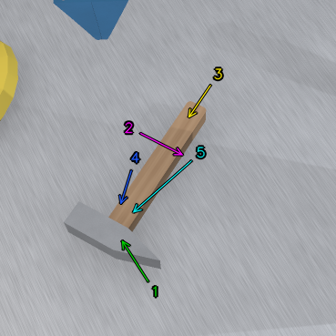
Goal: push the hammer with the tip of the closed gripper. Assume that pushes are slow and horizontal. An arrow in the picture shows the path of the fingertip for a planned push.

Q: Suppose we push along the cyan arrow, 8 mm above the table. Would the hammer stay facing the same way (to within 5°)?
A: No
